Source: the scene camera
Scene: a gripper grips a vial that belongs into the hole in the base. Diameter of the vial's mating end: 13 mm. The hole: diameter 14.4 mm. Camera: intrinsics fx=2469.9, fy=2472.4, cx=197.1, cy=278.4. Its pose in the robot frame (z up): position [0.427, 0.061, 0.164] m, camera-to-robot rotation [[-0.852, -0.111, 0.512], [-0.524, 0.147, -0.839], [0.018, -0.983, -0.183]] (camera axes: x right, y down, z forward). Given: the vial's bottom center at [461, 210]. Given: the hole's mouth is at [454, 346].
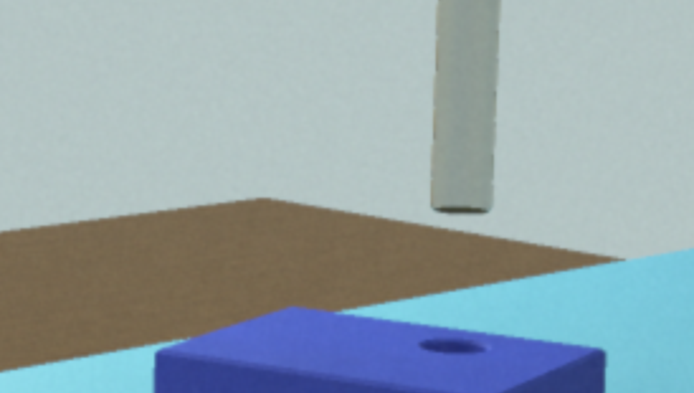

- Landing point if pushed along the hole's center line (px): [455, 349]
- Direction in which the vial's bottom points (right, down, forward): [-0.02, 0.98, 0.17]

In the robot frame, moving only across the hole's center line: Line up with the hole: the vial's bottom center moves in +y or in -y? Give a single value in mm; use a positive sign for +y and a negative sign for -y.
-2.9

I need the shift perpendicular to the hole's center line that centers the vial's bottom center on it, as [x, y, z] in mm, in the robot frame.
[1.6, -2.9, 0.0]

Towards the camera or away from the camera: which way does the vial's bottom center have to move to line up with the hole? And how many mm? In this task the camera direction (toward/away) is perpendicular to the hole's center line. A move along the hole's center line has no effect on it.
Unclear from this view: somewhere between 1.0 mm away and 12.0 mm away. I'd look again from closer, or from another side.

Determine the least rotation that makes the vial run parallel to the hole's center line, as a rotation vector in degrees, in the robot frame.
[0, 0, 0]
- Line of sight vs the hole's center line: 78°

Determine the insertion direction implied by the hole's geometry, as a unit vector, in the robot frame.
[0.00, 0.00, -1.00]
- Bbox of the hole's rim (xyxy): [421, 339, 488, 353]

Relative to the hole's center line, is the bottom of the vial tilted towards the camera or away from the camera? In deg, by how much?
Towards, 1°
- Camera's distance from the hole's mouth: 53.4 cm
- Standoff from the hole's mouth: 30.0 mm
